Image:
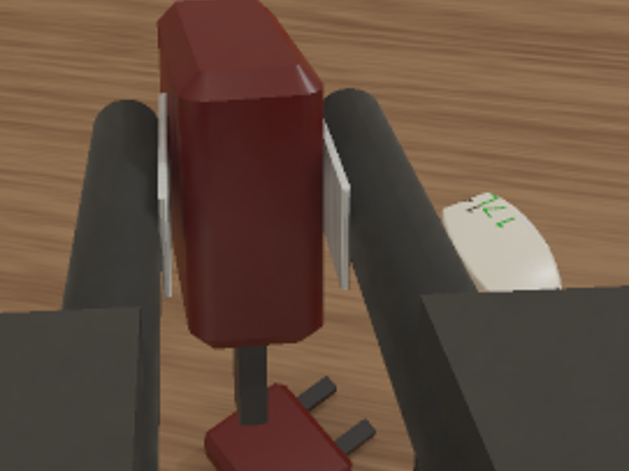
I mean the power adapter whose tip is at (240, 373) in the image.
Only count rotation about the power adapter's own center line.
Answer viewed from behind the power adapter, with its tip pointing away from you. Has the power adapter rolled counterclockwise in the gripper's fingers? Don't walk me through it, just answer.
Yes
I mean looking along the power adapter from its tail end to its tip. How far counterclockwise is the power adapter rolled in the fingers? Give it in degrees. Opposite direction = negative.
4.4
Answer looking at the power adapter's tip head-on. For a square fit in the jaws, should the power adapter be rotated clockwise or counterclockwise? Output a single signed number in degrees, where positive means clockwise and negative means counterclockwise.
-4.4
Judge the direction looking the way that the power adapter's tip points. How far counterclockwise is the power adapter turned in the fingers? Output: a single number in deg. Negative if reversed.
4.4
